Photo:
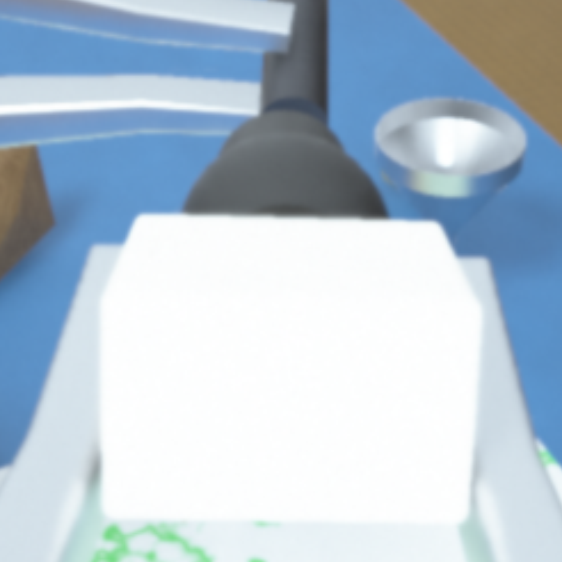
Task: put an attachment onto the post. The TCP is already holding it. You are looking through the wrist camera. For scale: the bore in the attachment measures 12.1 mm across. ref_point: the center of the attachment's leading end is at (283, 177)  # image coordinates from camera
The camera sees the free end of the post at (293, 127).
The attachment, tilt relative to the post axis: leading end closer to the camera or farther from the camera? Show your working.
Leading end at (283, 177)
50 mm back along its center line: (285, 269)
If it were straight, that would be at (271, 413)
The difference has a component of 122.1 px closer to the camera
At about 6.35 px/mm, that's 122.1 / 6.35 = 19.2 mm
Its rear end leans asin(19.2 / 50) = 23° that way, so its leading end points farther from the camera
Answer: farther
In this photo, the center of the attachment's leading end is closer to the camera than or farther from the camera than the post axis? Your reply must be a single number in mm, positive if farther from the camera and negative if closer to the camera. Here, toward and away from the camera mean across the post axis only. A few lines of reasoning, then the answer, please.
Leading end at (283, 177), post at (293, 127)
Gap along the axis ≈ 18.6 mm
Pushed straight on, it lands at (286, 112)
Its miss has a component of 14.8 px closer to the camera
Scale that way ≈ 5.2 px/mm
Offset = 14.8 / 5.2 = 2.8 mm
Answer: -2.8
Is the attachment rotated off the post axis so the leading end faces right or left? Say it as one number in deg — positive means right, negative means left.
-1
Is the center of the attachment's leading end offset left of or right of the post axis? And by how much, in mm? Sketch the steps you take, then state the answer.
Leading end at (283, 177), post at (293, 127)
Gap along the axis ≈ 18.6 mm
Pushed straight on, it lands at (286, 112)
Its miss has a component of 7.7 px left
Scale that way ≈ 6.13 px/mm
Offset = 7.7 / 6.13 = 1.3 mm
Answer: left, 1.3 mm
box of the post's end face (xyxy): [257, 96, 328, 157]
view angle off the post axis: 33°
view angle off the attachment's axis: 12°
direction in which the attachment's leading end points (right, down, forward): [-0.05, -0.24, 0.97]
